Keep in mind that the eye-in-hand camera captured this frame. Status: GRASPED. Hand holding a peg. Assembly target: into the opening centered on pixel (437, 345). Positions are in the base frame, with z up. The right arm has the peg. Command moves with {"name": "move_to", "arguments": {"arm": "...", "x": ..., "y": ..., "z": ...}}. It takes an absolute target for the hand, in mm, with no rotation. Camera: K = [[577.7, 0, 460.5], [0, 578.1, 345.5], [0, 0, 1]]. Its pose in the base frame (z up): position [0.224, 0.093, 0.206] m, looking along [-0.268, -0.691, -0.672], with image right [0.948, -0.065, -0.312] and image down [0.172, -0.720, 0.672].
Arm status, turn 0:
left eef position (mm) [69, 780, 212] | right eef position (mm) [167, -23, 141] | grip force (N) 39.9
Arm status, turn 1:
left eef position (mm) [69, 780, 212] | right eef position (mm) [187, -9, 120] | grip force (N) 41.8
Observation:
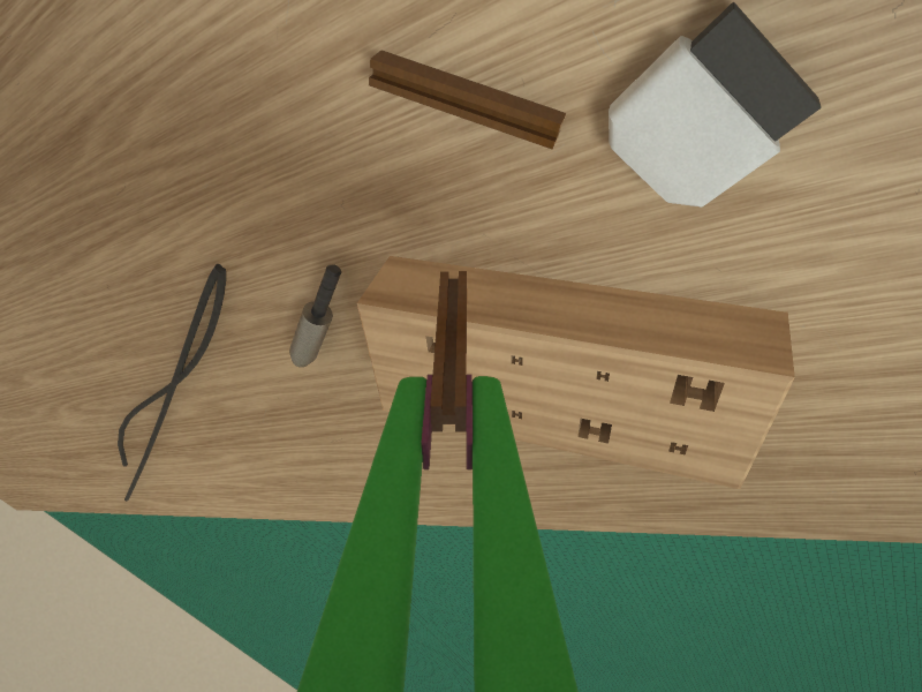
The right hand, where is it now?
[187, -9, 120]
